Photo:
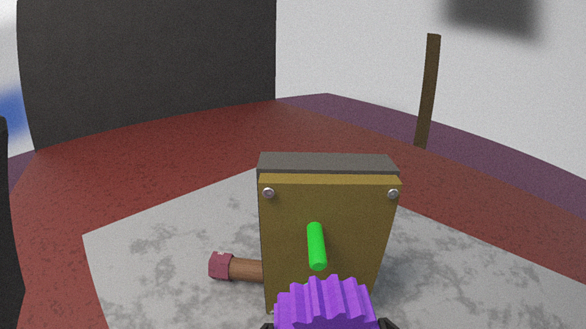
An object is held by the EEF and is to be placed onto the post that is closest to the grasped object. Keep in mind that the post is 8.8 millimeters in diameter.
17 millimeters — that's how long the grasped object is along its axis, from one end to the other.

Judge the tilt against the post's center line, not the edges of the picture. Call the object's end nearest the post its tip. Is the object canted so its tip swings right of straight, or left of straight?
Left
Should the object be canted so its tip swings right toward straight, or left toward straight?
Right
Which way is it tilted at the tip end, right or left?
left
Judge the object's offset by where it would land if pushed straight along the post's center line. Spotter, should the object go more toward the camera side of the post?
No
